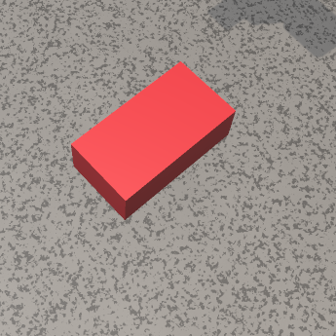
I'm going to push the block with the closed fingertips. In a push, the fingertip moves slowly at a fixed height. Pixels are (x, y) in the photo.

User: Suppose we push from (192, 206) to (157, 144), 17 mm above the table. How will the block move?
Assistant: It slides along with almost no turn.

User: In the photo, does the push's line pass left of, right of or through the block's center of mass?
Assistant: Through it

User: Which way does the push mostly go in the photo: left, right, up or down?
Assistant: up
